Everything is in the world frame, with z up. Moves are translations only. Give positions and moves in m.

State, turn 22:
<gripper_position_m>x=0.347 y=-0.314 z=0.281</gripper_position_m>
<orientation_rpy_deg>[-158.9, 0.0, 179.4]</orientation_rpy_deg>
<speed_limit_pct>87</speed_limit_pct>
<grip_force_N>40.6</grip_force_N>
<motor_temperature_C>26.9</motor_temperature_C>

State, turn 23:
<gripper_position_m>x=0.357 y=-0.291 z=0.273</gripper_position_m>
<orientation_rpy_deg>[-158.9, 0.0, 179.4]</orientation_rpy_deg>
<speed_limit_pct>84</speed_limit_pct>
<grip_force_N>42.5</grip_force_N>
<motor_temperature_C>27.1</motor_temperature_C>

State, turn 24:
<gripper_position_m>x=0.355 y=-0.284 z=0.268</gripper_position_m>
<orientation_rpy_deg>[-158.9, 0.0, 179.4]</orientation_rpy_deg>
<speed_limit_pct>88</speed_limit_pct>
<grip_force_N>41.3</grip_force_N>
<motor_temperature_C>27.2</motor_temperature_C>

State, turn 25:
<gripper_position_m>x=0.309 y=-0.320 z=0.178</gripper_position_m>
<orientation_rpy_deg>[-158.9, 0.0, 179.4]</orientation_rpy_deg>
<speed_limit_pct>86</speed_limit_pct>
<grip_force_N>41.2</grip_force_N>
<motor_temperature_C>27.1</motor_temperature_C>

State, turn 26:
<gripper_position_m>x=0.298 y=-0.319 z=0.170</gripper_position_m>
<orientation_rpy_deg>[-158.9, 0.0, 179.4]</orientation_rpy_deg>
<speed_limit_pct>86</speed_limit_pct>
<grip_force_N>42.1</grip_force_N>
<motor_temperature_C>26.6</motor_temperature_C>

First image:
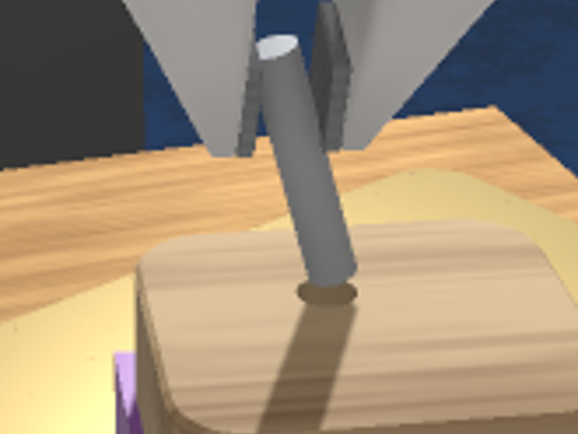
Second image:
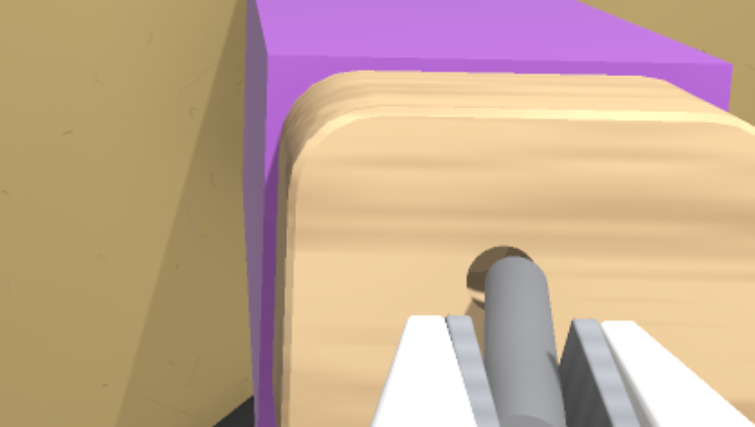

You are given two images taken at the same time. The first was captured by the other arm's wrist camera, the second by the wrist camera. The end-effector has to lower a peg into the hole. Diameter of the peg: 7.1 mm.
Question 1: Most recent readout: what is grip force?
42.1 N
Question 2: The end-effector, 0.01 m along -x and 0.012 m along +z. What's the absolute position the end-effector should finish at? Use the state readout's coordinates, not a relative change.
x=0.288 y=-0.319 z=0.182
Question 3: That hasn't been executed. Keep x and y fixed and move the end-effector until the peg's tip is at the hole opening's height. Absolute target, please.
x=0.298 y=-0.319 z=0.167
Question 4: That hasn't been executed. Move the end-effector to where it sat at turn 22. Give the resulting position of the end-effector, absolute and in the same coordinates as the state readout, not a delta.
x=0.347 y=-0.314 z=0.281
